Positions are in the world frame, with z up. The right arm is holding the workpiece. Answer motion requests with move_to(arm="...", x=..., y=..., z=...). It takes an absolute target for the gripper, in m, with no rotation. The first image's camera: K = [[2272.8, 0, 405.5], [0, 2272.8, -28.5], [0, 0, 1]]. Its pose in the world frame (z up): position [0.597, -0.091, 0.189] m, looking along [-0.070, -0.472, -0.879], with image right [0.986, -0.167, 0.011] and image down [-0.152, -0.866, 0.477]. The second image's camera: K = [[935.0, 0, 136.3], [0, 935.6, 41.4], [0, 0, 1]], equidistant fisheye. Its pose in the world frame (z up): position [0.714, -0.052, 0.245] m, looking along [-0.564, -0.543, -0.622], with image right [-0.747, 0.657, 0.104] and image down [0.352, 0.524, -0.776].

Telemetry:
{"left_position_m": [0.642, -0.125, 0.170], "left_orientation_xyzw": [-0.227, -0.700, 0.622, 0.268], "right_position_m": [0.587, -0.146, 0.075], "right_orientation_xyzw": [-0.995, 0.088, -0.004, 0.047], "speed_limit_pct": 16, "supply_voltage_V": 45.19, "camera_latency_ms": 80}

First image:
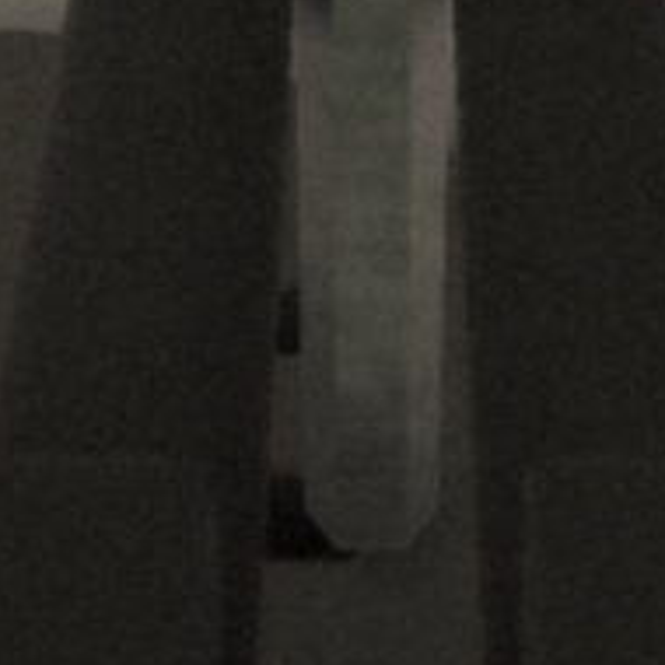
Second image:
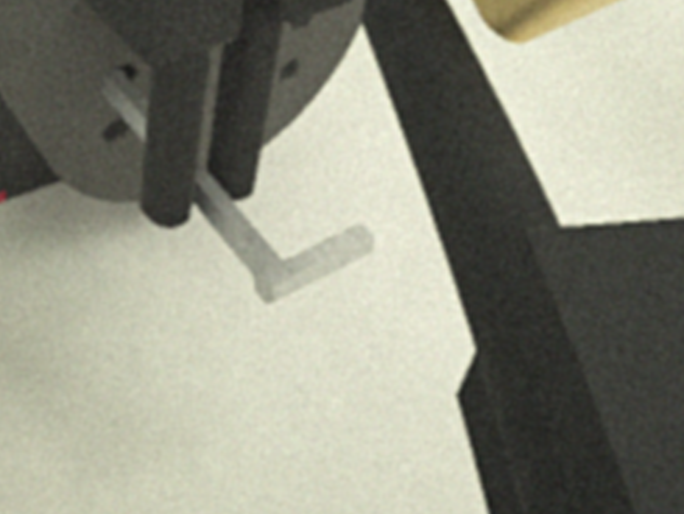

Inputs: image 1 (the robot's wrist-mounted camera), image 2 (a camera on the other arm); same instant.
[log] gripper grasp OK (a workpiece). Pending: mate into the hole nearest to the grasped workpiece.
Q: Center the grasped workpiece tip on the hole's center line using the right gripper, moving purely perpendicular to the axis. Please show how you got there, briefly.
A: Now at [0.587, -0.146, 0.075]
Move by [-0.004, 0.001, 0.000]
x: 0.587 - 0.004 = 0.583
y: -0.146 + 0.001 = -0.145
z: 0.075 + 0.000 = 0.075
Final answer: move_to(arm="right", x=0.583, y=-0.145, z=0.075)
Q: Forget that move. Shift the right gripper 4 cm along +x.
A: move_to(arm="right", x=0.627, y=-0.146, z=0.075)
